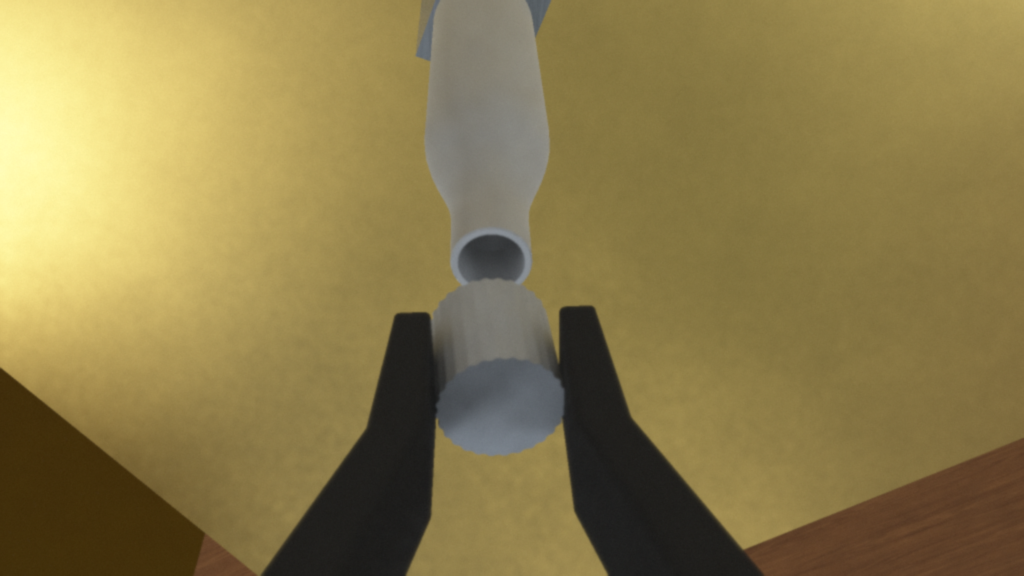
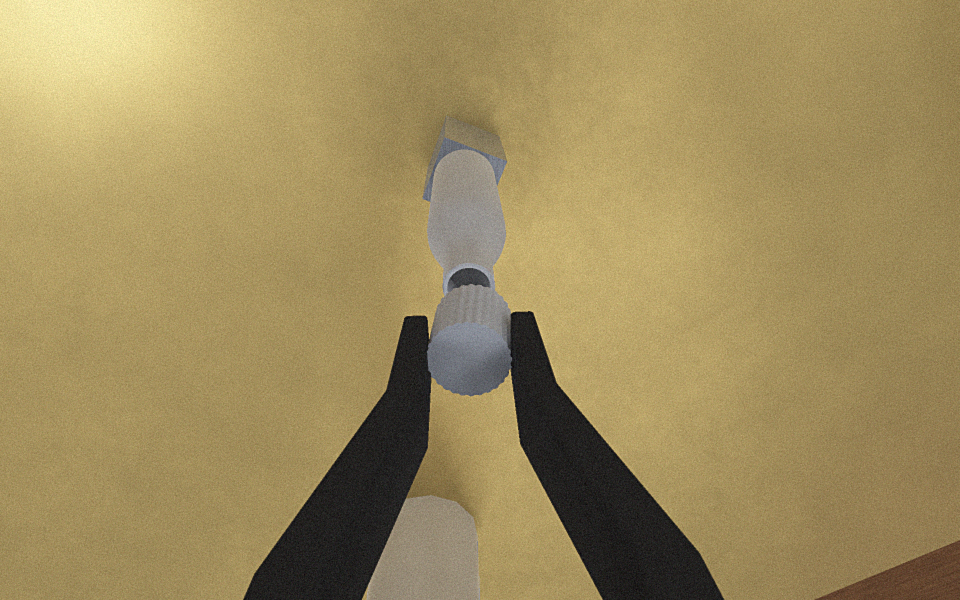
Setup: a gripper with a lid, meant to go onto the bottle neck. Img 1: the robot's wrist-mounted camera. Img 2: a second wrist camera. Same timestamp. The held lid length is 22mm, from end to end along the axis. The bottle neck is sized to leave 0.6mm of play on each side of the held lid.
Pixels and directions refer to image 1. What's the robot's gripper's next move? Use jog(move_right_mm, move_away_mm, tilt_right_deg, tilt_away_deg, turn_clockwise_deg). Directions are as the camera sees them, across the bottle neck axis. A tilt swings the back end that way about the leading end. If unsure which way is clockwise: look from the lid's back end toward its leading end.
jog(0.8, 0.2, -4, 0, 0)
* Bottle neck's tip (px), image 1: (491, 262)
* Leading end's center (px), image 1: (488, 326)
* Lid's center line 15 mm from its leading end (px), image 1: (497, 381)
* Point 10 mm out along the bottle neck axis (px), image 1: (492, 292)
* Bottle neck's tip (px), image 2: (468, 287)
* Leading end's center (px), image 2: (473, 319)
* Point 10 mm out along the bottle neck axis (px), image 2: (469, 302)
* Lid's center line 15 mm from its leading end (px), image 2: (470, 346)
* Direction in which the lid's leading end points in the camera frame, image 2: [0.04, -0.44, 0.90]
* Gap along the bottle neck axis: 20.4 mm
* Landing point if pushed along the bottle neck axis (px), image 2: (471, 288)
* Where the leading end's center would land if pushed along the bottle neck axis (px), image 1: (487, 262)
